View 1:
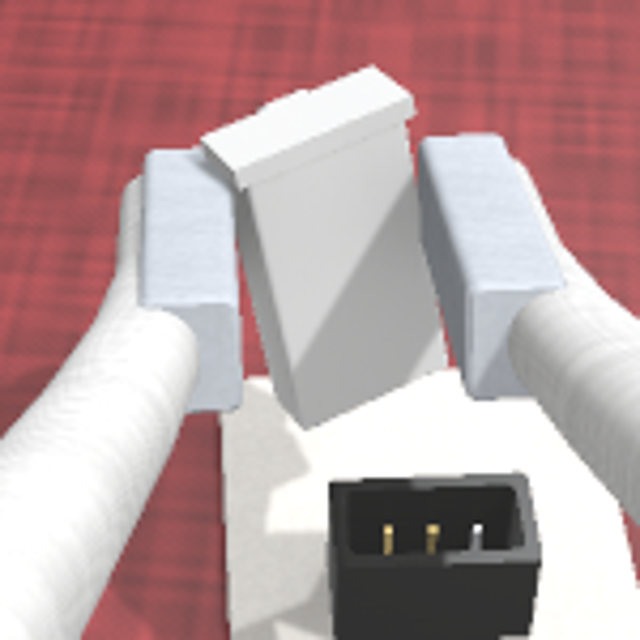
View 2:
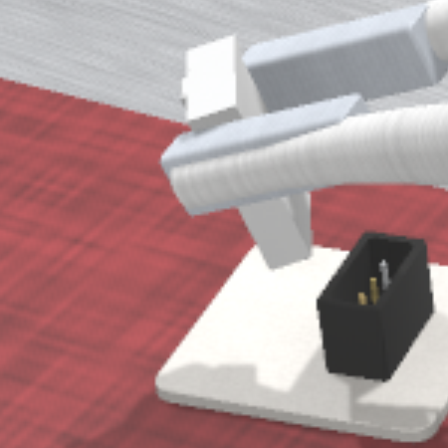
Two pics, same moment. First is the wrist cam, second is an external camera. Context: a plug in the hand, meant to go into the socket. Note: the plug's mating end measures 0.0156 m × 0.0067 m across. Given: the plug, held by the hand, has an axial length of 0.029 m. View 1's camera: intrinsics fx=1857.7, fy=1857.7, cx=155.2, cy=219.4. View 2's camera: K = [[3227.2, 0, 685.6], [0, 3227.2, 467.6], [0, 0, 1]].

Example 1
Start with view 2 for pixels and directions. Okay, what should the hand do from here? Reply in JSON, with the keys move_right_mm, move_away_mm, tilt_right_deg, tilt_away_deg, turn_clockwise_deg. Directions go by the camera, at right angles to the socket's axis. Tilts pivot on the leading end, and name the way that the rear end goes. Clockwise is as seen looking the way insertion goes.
{"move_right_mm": 10.9, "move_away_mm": 1.1, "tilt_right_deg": 15, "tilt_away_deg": 3, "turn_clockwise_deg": 24}

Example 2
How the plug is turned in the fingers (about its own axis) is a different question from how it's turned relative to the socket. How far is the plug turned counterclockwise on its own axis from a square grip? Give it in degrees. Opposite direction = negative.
23
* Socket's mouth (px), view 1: (433, 519)
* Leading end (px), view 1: (362, 382)
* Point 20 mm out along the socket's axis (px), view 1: (444, 380)
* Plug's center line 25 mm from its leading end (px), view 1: (314, 160)
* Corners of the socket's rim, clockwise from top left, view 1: (343, 491), (515, 484), (526, 548), (349, 555)
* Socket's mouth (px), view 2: (371, 270)
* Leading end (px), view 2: (290, 232)
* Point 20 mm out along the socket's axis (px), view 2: (356, 157)
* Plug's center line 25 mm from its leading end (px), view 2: (223, 101)
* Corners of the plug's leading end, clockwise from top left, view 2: (268, 206), (310, 192), (313, 258), (269, 272)
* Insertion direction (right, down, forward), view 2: [0.05, 0.78, 0.62]
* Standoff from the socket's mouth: 9.5 mm
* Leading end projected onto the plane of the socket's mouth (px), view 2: (298, 285)
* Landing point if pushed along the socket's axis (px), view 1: (359, 445)
